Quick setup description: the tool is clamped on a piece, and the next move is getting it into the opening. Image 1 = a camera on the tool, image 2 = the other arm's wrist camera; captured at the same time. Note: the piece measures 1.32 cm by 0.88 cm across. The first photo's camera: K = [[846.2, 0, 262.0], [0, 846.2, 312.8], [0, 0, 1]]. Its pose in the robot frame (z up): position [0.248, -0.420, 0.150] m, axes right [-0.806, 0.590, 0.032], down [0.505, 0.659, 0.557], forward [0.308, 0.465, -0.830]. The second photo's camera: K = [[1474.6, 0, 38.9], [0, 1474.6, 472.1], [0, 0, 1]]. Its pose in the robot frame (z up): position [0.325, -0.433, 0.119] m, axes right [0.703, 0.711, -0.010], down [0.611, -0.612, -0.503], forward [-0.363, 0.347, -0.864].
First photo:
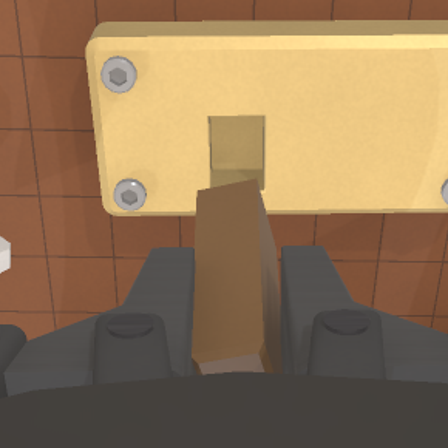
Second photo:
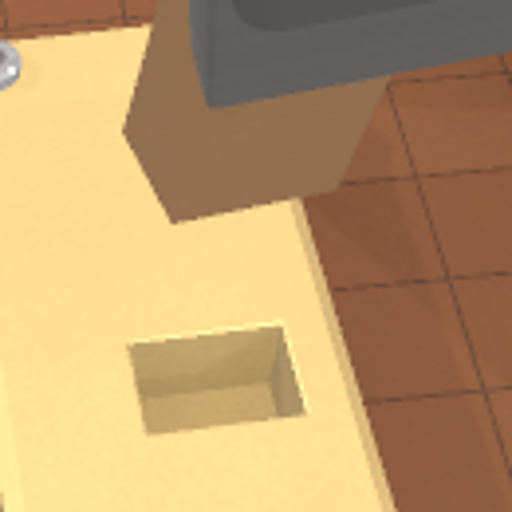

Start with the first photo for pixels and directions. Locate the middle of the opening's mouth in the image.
(237,155)
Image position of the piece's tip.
(237,217)
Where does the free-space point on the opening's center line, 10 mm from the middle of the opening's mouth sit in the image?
(237,179)
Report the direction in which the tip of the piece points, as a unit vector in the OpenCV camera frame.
[-0.03, -0.69, 0.73]
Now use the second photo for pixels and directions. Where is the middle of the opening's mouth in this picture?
(216,377)
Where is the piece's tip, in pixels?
(226,169)
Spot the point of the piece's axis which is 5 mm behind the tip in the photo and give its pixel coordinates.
(245,119)
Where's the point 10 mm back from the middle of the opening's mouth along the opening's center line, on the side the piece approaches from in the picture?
(227,309)
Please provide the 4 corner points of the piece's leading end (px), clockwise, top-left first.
(135,147), (274,120), (317,191), (174,221)
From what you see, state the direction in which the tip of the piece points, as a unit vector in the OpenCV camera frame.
[-0.15, 0.52, 0.84]
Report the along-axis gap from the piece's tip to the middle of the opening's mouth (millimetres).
27.3
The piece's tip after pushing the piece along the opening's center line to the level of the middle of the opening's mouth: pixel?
(195,381)
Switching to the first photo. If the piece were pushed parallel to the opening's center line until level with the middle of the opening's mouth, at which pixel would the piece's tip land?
(236,144)
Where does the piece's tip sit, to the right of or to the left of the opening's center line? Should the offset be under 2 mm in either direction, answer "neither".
neither
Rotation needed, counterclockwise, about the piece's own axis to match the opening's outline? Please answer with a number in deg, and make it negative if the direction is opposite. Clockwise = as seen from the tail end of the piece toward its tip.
-13.1
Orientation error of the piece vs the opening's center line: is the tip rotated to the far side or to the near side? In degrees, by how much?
9.4° to the near side
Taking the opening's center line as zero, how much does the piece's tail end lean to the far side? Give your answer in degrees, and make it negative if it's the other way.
9.4
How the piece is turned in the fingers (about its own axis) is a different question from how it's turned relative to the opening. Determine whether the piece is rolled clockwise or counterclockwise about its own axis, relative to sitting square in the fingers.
Counterclockwise
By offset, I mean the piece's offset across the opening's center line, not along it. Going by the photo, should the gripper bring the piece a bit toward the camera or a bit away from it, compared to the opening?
A bit away from the camera, 1.9 mm.
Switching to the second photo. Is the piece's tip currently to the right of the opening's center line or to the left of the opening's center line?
Left
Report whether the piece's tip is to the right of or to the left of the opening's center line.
Left
